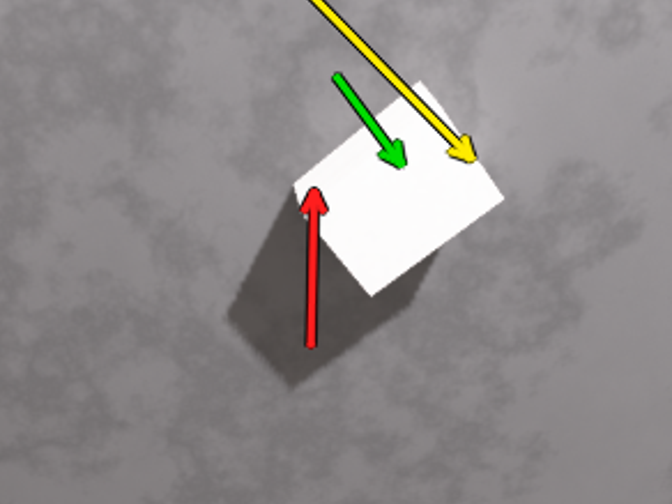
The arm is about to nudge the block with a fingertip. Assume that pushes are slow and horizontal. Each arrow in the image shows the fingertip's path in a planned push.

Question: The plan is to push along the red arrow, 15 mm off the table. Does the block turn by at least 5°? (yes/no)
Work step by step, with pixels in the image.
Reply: The push goes from (310, 344) to (314, 192).
In the image, it goes mostly up.
The center of mass is at (394, 191).
The push's line passes left of the center of mass.
Pushing up, left of the center of mass, turns it clockwise.
Answer: yes
